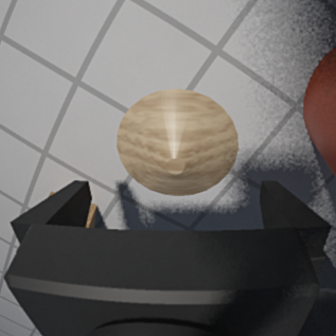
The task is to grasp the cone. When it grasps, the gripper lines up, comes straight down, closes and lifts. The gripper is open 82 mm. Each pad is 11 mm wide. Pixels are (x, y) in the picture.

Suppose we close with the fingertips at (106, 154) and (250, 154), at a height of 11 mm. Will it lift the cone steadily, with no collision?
No.
